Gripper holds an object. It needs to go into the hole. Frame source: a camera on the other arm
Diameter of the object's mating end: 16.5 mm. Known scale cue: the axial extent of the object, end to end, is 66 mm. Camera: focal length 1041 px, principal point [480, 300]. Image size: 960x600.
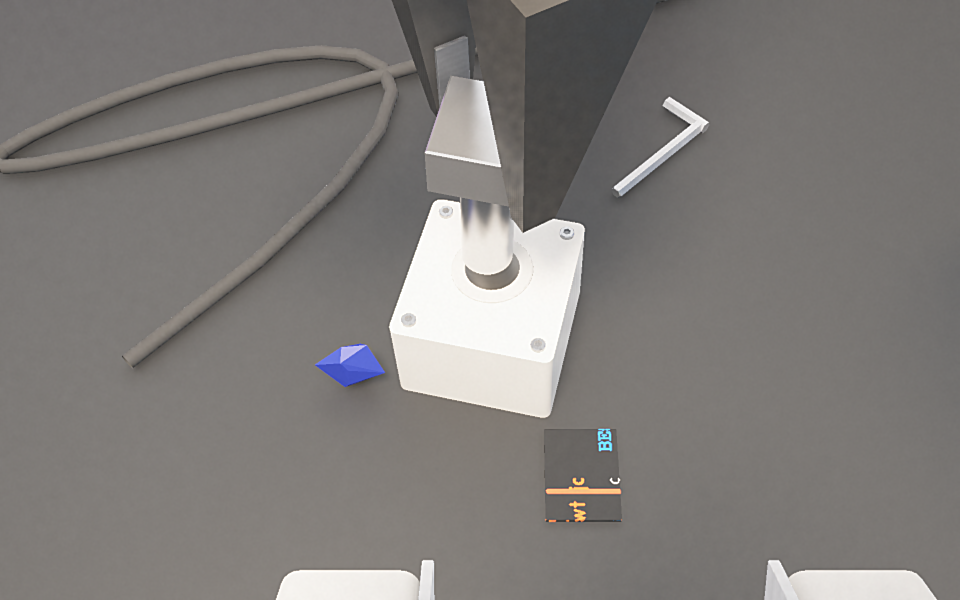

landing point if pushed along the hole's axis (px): [487, 270]
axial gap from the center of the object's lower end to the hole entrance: 7.9 mm
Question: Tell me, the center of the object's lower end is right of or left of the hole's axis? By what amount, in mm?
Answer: left, 1.5 mm
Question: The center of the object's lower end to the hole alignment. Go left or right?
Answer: right
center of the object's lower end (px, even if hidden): [487, 256]
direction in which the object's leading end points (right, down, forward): [0.00, 0.51, 0.86]
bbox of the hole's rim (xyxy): [464, 245, 519, 290]
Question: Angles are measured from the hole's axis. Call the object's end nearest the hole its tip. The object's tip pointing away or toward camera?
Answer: away
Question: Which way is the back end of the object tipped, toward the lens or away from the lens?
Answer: Toward the lens
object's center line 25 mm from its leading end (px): [487, 210]
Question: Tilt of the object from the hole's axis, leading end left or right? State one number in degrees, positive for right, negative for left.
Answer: -2
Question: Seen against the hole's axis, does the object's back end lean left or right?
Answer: right
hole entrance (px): [492, 267]
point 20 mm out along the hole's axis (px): [490, 229]
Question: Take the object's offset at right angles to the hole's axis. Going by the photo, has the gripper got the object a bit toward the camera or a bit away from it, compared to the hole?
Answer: A bit toward the camera, 1.2 mm.
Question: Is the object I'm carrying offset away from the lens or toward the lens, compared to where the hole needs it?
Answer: It's offset toward the lens.
